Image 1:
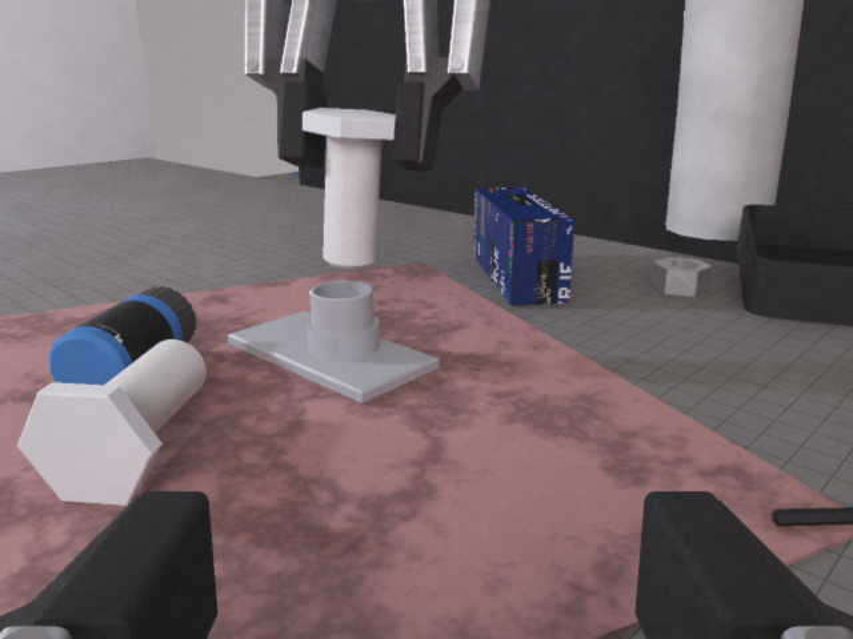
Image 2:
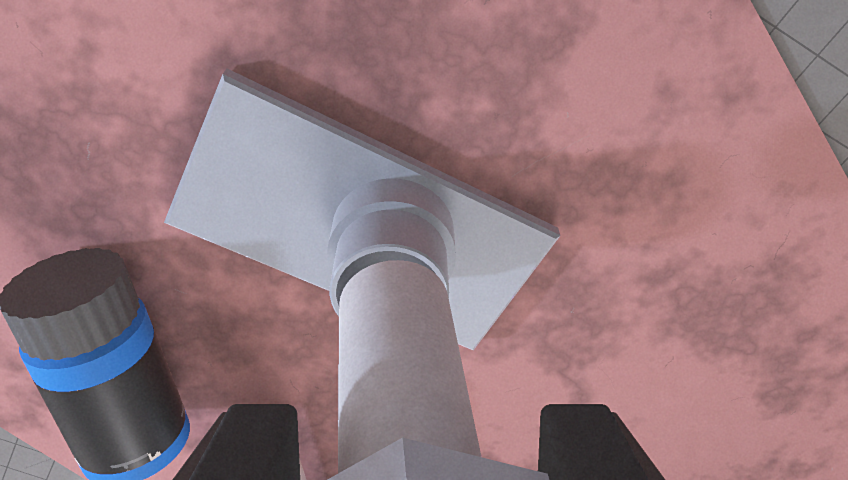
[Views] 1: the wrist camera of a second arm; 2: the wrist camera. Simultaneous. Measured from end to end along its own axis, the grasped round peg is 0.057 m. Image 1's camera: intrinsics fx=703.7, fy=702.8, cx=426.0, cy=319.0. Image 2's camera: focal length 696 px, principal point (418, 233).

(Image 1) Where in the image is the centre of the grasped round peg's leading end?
(349, 262)
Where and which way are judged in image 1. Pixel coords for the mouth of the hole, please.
(341, 289)
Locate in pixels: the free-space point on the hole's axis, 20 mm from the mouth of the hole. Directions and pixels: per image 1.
(339, 240)
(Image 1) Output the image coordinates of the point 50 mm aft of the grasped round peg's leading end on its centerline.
(354, 134)
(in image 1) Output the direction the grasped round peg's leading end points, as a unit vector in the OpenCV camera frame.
[-0.08, 0.93, 0.37]
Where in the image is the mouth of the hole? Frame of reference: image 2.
(389, 295)
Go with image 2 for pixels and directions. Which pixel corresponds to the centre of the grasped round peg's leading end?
(393, 299)
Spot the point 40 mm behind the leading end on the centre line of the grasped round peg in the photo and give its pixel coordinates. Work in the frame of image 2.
(410, 469)
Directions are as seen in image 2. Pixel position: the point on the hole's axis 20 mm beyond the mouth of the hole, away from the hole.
(385, 361)
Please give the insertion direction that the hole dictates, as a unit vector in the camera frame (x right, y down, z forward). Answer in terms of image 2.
[0.00, -0.53, 0.85]
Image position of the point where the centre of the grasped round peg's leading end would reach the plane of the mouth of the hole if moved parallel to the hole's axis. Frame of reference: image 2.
(395, 270)
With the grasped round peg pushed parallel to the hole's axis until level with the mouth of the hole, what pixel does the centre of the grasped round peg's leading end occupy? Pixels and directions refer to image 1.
(350, 285)
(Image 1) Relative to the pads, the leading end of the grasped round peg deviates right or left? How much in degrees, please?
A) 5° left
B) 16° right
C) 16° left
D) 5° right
A
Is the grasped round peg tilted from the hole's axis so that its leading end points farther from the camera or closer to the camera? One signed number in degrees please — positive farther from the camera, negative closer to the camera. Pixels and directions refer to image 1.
+2
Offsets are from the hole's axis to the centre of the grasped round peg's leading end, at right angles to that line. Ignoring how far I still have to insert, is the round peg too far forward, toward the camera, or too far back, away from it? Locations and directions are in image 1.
It's too far back.
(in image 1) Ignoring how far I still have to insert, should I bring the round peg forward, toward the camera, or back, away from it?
I should bring it forward.
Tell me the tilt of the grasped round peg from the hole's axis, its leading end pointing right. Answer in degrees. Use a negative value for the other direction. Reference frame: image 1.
-5
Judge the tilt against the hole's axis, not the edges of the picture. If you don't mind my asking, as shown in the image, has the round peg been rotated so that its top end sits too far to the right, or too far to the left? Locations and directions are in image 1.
Its top end sits 5° too far to the right.
